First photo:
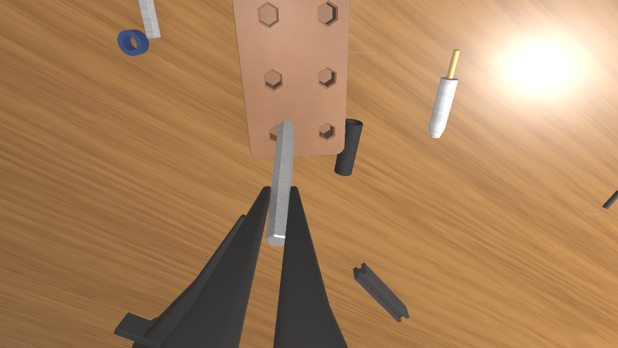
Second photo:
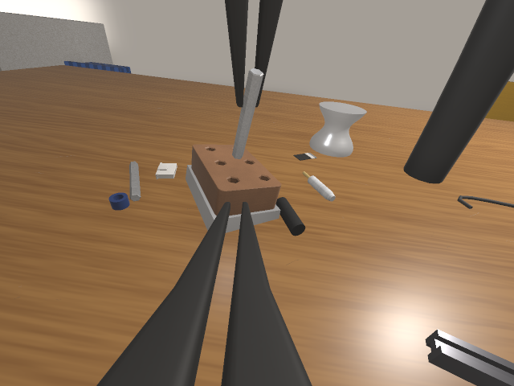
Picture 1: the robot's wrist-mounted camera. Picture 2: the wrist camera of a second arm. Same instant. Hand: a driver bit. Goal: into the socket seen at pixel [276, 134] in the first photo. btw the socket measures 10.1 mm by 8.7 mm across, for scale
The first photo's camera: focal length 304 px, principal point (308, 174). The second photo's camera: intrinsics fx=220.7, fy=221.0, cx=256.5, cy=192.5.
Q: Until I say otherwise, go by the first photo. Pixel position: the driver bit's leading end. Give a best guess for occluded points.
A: (286, 126)
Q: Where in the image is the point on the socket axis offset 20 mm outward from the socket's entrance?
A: (277, 148)
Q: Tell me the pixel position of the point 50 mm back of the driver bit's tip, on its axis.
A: (280, 199)
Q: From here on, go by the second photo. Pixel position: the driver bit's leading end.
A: (237, 156)
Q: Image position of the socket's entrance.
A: (233, 179)
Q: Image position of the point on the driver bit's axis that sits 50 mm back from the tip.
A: (249, 102)
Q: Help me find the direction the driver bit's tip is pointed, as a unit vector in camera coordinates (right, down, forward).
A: [-0.23, 0.60, 0.77]
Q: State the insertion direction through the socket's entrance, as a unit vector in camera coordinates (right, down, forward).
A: [-0.20, 0.83, 0.52]
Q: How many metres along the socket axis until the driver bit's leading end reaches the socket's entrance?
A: 0.0164 m
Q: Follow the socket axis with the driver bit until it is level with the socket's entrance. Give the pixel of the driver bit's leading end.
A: (234, 173)
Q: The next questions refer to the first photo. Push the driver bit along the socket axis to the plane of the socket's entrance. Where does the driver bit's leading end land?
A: (285, 117)
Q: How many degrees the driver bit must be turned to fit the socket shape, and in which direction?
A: 12° clockwise
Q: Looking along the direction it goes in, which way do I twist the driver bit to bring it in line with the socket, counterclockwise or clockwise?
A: Twist it 12° clockwise.
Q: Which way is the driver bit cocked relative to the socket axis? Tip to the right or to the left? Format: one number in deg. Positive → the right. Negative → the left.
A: 7
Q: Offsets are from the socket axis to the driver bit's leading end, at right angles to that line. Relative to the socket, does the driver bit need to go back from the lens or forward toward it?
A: Back from the lens, 10.7 mm.
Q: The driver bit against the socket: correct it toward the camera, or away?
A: away
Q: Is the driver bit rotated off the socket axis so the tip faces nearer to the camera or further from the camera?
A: Nearer
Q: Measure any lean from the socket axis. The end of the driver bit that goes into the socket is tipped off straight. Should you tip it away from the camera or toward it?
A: away
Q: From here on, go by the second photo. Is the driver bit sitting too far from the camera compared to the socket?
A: Yes
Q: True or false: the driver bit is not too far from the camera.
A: False
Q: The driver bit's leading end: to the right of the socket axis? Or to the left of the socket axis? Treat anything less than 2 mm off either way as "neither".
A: neither
